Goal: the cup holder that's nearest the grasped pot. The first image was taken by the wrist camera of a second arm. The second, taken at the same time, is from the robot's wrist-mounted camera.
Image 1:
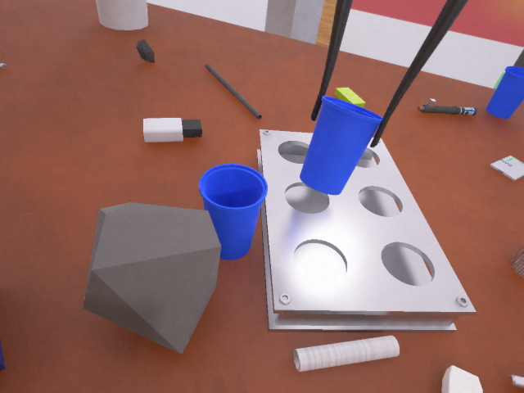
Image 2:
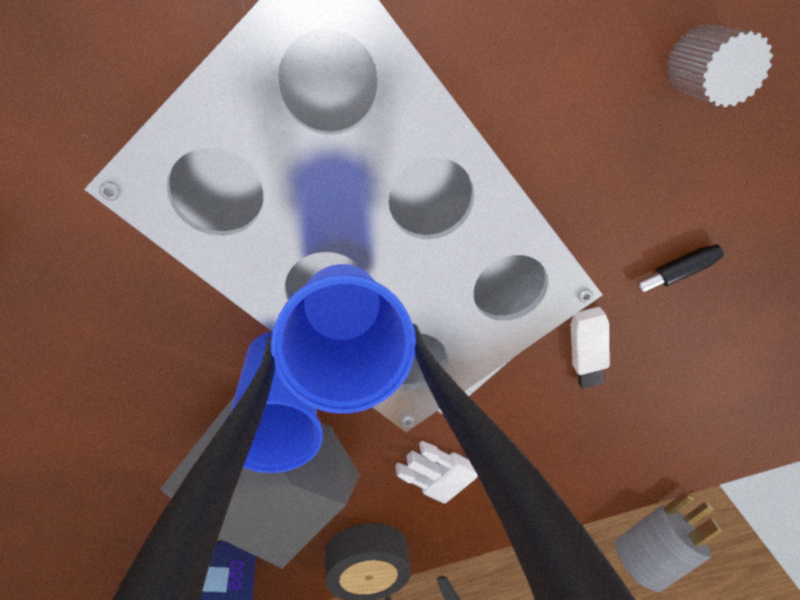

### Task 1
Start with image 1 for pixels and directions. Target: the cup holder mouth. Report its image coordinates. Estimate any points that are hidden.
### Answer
[307, 197]
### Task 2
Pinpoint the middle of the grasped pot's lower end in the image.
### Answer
[320, 183]
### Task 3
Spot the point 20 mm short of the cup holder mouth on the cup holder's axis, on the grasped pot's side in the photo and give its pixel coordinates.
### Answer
[313, 173]
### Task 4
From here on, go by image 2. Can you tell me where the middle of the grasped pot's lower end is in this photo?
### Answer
[342, 303]
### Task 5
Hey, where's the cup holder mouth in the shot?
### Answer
[326, 288]
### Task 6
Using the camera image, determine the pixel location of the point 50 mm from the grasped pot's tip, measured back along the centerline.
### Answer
[344, 346]
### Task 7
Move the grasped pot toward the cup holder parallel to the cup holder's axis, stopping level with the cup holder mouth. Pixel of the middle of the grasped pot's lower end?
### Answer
[340, 283]
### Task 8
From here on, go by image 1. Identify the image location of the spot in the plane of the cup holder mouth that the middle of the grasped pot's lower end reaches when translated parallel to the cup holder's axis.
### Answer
[315, 199]
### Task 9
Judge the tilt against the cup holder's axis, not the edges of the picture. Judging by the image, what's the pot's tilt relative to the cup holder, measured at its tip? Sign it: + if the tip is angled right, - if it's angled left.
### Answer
-6°
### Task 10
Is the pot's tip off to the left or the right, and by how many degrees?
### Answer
The left, 6°
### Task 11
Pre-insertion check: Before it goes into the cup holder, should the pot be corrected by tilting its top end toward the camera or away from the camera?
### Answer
Its top end should be tilted 19° toward the camera.
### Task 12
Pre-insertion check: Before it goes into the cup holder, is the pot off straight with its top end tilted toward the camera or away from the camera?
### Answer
Its top end is tilted 19° away from the camera.
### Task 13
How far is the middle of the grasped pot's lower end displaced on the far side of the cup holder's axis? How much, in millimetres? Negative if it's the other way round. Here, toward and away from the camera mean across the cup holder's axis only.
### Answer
-0.2
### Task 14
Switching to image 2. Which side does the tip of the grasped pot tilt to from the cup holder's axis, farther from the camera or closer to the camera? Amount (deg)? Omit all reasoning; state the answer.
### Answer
farther, 20°
